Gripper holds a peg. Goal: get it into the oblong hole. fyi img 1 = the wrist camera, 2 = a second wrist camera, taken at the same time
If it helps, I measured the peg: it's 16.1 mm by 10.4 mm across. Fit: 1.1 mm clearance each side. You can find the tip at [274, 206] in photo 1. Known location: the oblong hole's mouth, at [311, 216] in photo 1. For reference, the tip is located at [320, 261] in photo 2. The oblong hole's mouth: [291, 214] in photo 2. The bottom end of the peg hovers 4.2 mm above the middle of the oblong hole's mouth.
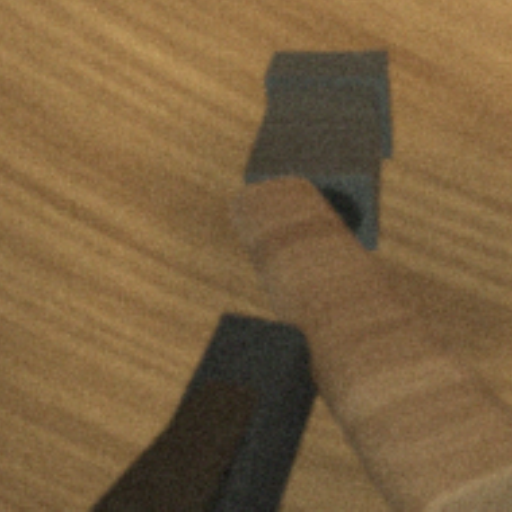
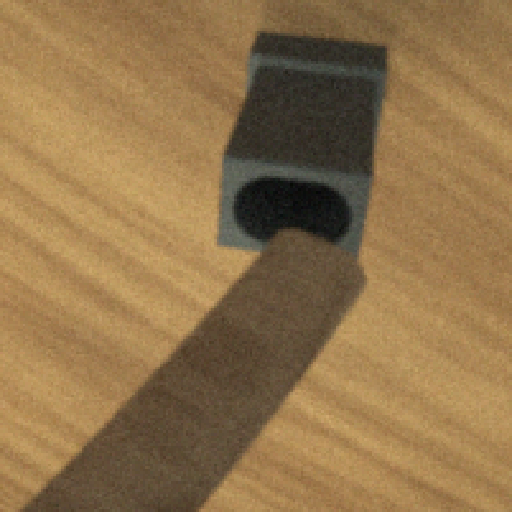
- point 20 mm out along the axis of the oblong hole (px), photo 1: [299, 288]
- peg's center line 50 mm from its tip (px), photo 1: [375, 357]
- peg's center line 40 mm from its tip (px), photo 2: [156, 461]
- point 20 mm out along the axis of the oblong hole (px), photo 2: [273, 297]
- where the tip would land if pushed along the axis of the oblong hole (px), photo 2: [322, 245]
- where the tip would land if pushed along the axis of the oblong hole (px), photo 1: [278, 193]
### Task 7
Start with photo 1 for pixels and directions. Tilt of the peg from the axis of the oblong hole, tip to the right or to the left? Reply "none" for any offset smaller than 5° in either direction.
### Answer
left
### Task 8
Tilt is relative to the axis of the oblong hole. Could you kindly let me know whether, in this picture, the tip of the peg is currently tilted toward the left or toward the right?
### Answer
The tip is tilted toward the left.
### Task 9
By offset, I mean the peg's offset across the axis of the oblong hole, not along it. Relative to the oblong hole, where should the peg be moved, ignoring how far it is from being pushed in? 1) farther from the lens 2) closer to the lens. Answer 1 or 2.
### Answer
1
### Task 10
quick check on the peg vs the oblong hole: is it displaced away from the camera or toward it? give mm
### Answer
toward the camera, 3.2 mm
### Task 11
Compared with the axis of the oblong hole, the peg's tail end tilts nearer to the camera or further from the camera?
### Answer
nearer
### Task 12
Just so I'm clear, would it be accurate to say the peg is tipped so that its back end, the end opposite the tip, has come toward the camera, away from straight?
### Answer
Yes
